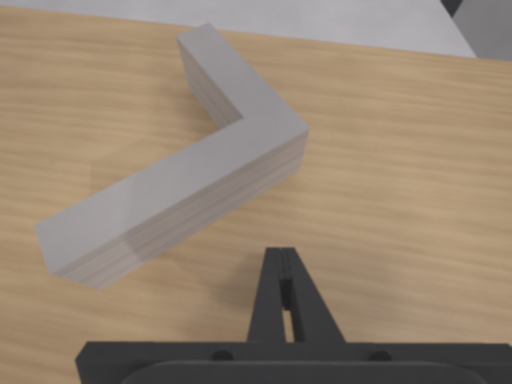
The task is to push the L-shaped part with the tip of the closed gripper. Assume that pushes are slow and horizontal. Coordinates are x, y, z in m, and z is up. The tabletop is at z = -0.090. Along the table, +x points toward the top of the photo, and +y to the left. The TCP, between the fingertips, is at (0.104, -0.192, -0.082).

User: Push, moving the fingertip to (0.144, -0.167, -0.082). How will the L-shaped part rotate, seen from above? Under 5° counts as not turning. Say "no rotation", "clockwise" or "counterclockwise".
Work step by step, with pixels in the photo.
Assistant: The push goes from (279, 261) to (224, 177).
In the photo, it goes mostly up.
The center of mass is at (207, 150). Projected to the push's height, it's at (210, 160).
The push's line passes through the center of mass.
Pushing up, through the center of mass, slides it with almost no turn.
Answer: no rotation
